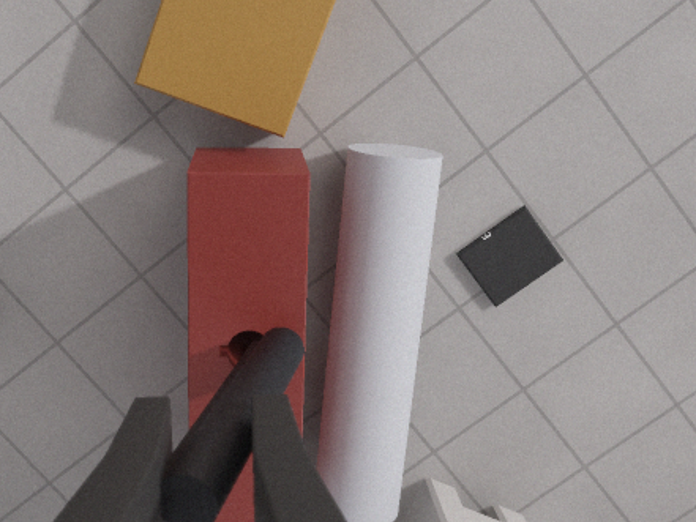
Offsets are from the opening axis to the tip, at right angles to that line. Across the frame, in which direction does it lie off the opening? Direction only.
right
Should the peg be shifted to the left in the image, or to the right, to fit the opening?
It should be shifted to the left.
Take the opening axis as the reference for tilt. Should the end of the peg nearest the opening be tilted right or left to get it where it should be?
left
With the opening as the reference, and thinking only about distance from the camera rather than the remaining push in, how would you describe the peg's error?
Closer to the camera than the target
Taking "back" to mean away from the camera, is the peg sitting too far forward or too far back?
too far forward
